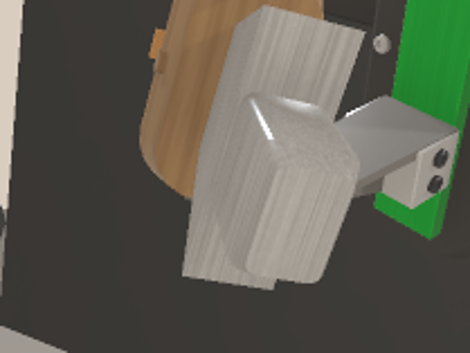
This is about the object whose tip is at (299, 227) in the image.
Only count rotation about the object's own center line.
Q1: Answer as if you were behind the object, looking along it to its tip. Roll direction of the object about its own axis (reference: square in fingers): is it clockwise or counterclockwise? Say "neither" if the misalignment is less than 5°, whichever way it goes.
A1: counterclockwise
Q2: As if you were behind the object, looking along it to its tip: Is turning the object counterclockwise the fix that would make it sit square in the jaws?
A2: no
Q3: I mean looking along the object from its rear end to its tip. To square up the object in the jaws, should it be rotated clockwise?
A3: yes
